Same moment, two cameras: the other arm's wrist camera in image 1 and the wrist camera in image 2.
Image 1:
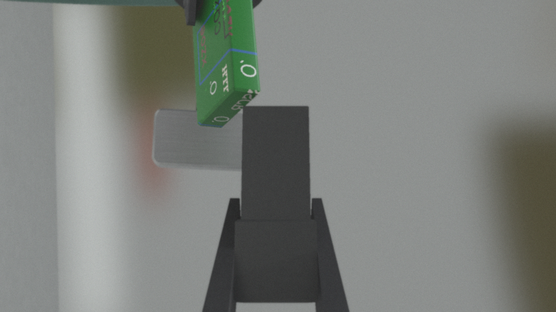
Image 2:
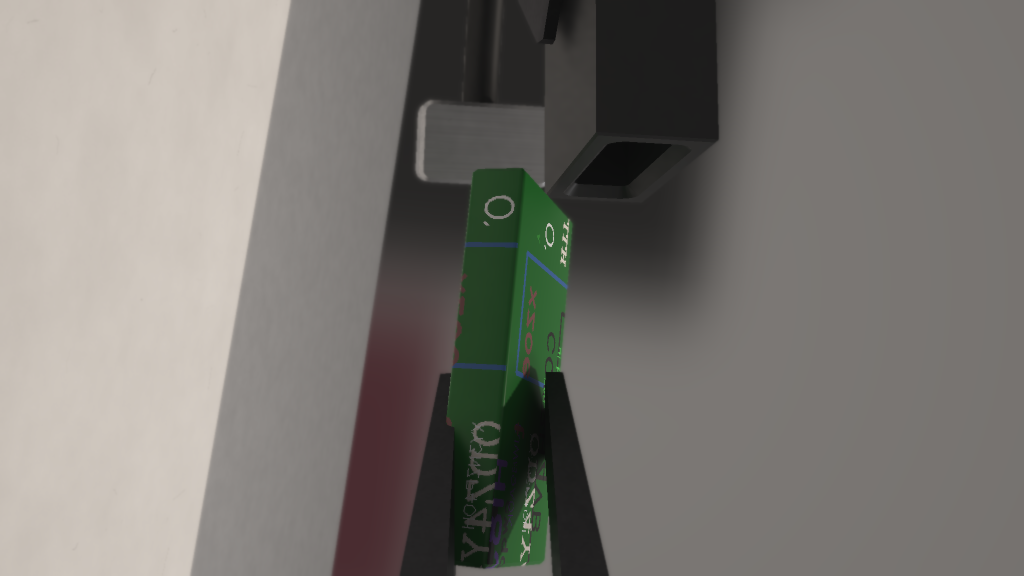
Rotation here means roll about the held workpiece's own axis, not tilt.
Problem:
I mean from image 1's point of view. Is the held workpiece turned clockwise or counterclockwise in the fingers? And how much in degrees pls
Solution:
clockwise, 19.1°
